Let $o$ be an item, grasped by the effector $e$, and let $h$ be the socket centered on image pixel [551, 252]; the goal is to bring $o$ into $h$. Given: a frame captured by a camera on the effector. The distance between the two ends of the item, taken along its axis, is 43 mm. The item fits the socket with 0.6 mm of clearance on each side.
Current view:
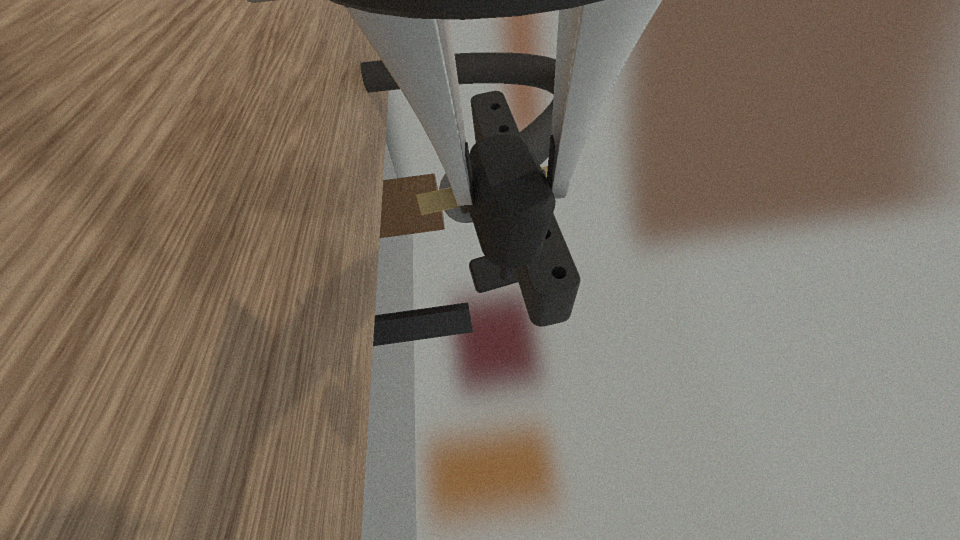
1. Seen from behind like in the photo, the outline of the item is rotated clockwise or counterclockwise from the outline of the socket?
counterclockwise
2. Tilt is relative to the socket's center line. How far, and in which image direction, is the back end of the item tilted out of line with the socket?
8° to the right
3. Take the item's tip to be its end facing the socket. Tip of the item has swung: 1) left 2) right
1
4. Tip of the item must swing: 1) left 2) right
2
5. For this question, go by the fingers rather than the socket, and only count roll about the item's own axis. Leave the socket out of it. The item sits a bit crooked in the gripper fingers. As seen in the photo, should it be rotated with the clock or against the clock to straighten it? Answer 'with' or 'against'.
with
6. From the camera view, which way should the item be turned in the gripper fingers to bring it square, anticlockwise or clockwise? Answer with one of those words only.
clockwise
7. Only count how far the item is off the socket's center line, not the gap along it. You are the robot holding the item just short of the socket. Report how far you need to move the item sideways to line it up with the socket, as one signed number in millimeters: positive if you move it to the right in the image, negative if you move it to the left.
+20.5 mm
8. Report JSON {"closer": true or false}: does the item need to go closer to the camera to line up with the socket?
{"closer": false}
